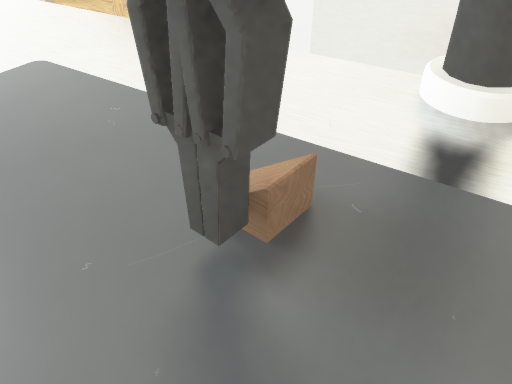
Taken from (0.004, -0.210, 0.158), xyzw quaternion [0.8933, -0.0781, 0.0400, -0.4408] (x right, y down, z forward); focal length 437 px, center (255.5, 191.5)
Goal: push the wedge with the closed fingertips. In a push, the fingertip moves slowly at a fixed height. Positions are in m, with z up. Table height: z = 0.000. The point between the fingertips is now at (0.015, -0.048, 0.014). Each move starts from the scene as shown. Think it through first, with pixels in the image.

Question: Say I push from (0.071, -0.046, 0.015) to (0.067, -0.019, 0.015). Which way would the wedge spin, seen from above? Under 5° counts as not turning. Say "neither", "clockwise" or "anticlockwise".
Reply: Center of mass: (267, 193)
Path: (328, 208) to (306, 179)
Looking along the push, its line passes 0.024 m right of the center of mass.
Pushing on the right turns it counterclockwise.
Answer: anticlockwise

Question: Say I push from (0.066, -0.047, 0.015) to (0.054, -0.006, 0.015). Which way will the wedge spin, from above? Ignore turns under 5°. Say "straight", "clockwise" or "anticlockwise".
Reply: Center of mass: (267, 193)
Path: (319, 212) to (278, 169)
Looking along the push, its line passes 0.015 m right of the center of mass.
Pushing on the right turns it counterclockwise.
Answer: anticlockwise
